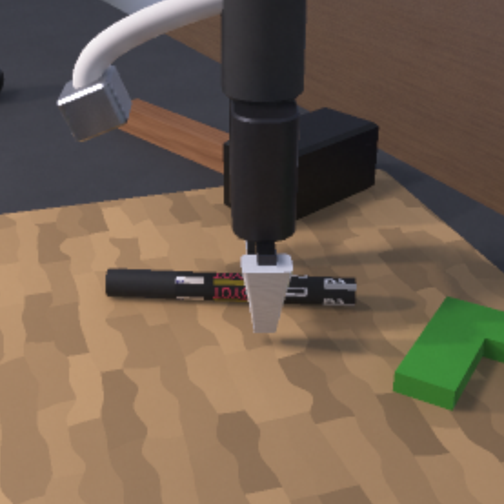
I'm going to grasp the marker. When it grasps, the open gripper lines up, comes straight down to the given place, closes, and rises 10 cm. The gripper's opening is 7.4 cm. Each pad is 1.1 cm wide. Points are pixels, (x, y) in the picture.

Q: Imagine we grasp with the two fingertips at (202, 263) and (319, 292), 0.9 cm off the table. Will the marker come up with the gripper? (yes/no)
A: no
